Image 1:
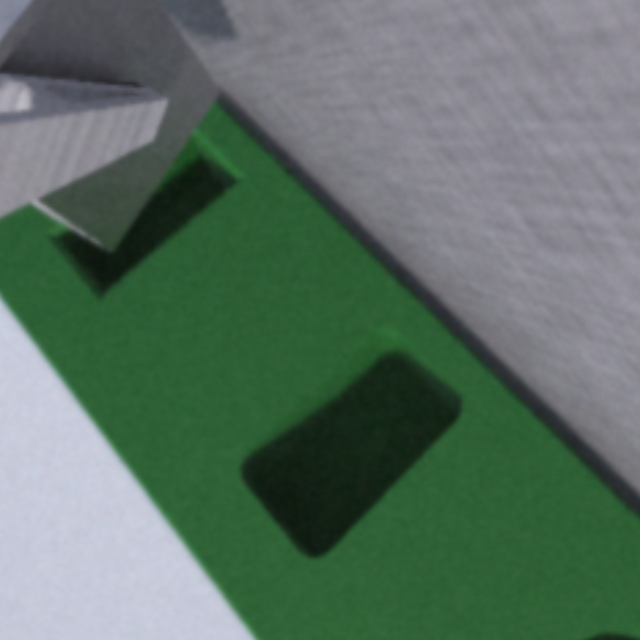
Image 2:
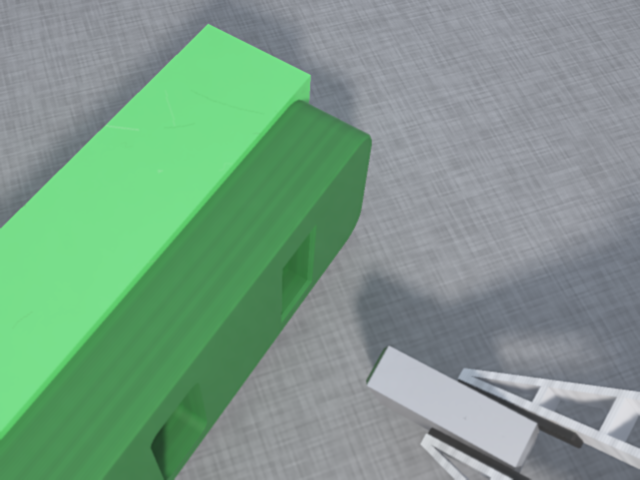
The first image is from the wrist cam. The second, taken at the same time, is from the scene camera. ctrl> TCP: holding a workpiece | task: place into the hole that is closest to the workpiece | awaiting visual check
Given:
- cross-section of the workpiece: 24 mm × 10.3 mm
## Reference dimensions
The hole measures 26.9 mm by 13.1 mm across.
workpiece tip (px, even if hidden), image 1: (139, 154)
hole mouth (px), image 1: (146, 205)
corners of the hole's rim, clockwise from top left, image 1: (54, 234), (187, 127), (237, 177), (100, 291)
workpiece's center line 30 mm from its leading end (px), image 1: (25, 43)
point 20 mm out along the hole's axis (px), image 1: (106, 148)
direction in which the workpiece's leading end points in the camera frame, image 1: [0.16, 0.44, 0.89]
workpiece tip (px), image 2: (381, 374)
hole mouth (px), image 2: (298, 275)
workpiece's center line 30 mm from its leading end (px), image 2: (496, 436)
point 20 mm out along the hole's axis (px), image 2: (366, 314)
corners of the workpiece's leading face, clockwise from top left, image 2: (383, 348), (394, 369), (378, 397), (365, 380)
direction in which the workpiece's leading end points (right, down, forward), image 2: [-0.84, -0.41, 0.34]
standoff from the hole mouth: 30.7 mm
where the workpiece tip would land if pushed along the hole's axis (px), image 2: (274, 311)
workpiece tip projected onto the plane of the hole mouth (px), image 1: (197, 243)

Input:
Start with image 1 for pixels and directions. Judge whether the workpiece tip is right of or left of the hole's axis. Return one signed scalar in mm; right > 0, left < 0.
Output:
+8.9

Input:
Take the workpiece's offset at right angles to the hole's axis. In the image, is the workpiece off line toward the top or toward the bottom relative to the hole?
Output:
Toward the bottom

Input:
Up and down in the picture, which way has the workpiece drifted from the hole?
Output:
Down

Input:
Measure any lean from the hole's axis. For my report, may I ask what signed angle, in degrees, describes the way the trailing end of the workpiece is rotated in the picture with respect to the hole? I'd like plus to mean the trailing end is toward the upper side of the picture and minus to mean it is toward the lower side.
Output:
-5°

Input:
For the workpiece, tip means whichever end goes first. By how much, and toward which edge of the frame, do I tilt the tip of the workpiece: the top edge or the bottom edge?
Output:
5° toward the bottom edge

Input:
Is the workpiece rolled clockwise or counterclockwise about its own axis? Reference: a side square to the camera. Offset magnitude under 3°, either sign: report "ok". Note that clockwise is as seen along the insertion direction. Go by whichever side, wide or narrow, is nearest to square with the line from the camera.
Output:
counterclockwise

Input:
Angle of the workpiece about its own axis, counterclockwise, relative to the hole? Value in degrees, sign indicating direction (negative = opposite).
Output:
+16

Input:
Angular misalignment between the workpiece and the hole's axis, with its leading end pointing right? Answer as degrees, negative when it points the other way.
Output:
+4

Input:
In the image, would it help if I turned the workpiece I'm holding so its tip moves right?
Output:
No

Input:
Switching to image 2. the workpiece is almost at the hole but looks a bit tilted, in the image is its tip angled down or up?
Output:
its tip is angled down.
